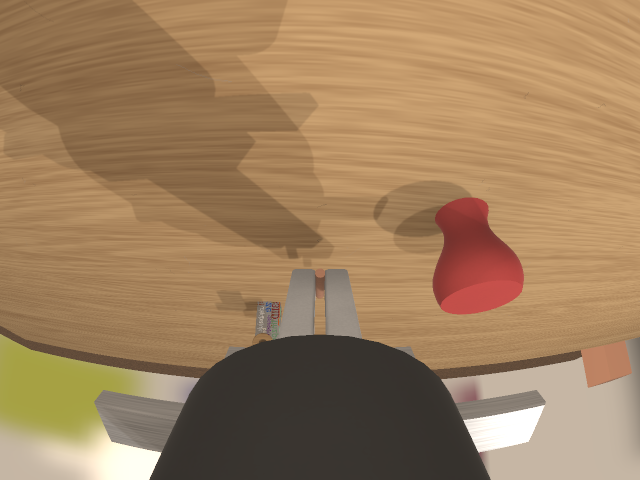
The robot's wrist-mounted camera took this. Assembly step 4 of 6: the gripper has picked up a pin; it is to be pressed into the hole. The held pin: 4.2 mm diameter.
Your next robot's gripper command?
Tilt the pin's back end 3° right and 5° away from the camera, pivoting on its tip. Move the pin 34.2 mm left and 9.0 mm towards the camera. Then guide it straight in.
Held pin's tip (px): (319, 294)
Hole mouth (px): (262, 342)
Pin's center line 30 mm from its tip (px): (320, 273)
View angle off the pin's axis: 17°
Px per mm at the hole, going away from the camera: 1.6
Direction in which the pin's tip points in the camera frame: [-0.01, 0.44, 0.90]
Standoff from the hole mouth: 42.9 mm
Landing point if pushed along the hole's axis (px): (316, 321)
